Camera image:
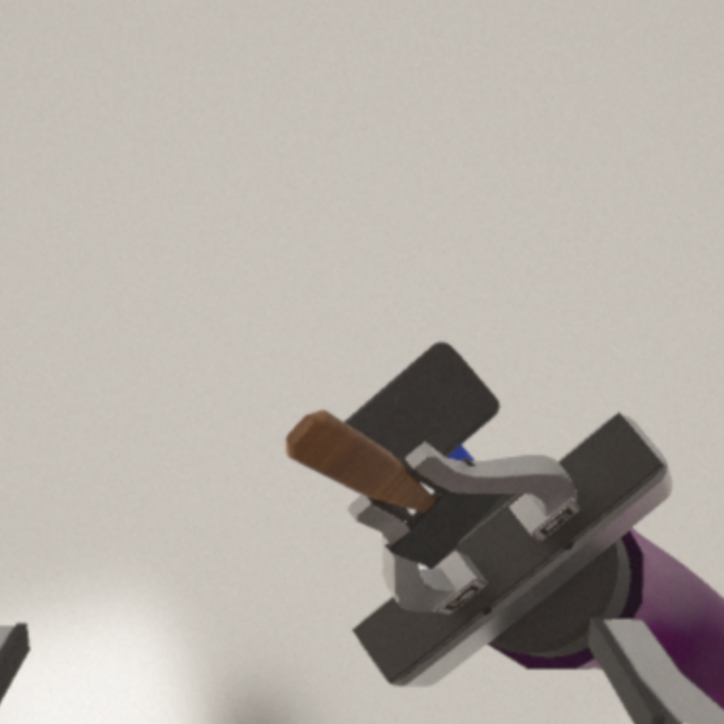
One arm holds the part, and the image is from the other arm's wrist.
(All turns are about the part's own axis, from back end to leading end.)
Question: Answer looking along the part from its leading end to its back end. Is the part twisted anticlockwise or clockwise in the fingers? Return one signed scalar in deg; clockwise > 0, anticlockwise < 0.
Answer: -8.3

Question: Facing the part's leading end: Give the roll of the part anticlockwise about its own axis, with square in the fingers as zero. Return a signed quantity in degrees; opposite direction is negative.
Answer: 8.3
